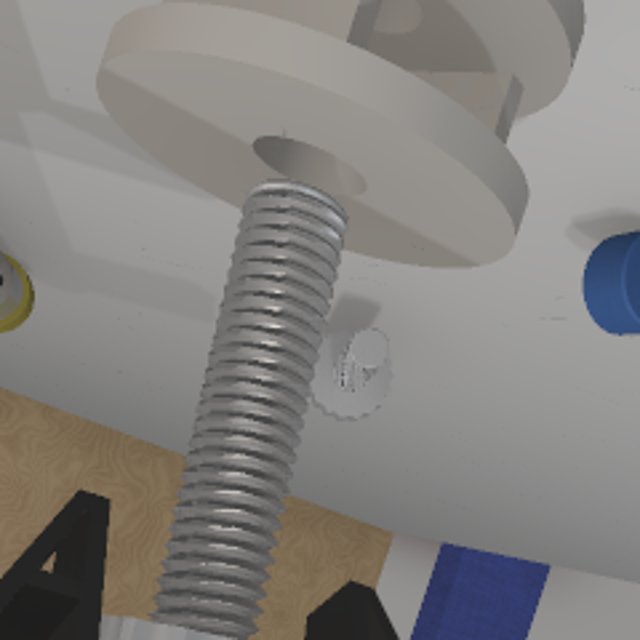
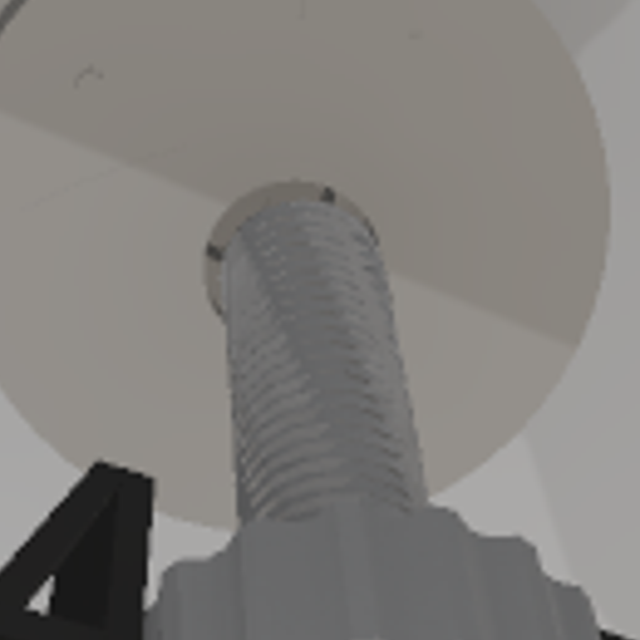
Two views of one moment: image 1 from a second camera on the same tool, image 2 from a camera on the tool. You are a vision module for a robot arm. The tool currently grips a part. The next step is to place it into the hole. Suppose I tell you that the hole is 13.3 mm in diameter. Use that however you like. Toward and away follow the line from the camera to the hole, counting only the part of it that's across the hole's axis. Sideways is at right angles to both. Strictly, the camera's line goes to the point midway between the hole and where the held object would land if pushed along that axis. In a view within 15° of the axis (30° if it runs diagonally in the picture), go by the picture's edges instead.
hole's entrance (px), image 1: (310, 167)
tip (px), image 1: (298, 207)
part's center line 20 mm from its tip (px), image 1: (260, 376)
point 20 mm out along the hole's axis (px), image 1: (253, 340)
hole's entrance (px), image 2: (293, 268)
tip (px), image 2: (303, 271)
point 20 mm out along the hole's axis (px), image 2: (343, 366)
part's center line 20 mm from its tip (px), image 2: (322, 420)
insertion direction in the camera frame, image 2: [-0.31, -0.50, 0.81]
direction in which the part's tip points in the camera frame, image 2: [-0.20, -0.65, 0.74]
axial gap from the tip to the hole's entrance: 0.0042 m
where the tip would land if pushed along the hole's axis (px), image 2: (293, 252)
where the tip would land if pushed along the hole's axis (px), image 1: (309, 170)
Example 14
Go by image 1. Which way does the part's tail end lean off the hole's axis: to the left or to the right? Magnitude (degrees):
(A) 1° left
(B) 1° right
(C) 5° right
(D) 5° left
C
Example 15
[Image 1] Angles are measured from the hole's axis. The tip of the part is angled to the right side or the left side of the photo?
It is angled to the left side.
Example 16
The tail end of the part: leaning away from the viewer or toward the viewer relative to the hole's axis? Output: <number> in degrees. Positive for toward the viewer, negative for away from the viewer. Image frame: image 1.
11
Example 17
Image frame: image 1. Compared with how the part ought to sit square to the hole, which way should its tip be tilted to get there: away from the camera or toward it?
Toward it
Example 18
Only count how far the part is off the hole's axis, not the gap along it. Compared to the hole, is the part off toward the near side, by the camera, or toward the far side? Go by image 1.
Toward the far side, 1.2 mm.
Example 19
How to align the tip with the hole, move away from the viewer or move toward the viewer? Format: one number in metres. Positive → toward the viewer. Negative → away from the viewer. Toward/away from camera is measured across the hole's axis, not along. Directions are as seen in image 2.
-0.0011
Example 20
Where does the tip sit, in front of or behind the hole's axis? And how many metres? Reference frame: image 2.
0.0011 m in front
